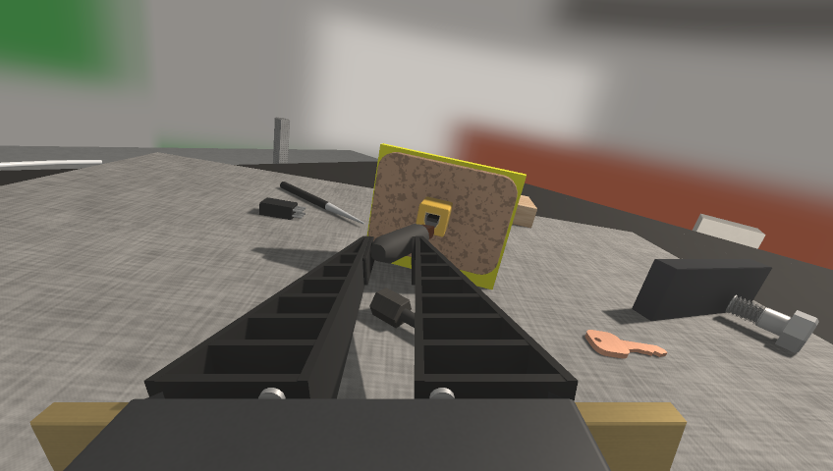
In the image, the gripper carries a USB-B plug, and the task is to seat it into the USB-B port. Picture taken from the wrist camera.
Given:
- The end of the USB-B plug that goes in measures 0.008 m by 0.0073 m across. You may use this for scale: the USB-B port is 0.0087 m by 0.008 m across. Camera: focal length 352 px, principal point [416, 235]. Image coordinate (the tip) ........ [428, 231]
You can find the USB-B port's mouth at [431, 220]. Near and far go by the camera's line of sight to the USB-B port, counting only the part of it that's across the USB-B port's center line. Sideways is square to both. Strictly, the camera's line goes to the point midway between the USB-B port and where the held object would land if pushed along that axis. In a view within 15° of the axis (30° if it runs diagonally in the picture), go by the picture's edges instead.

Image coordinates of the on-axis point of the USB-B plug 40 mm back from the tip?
[389, 247]
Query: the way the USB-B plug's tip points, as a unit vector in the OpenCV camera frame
[0.50, -0.22, 0.84]
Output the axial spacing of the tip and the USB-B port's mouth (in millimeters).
8 mm
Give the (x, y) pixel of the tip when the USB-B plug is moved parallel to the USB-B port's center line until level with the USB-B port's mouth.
[430, 227]
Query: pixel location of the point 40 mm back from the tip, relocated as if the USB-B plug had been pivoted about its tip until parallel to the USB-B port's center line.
[413, 255]
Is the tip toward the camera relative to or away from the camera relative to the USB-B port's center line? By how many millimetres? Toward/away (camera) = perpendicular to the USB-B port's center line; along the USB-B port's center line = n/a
away, 4 mm
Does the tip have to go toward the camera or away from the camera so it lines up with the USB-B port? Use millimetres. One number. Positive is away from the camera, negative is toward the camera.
-4
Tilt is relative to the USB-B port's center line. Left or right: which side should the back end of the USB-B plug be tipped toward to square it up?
Right
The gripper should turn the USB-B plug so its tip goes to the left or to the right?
So the tip goes to the left.
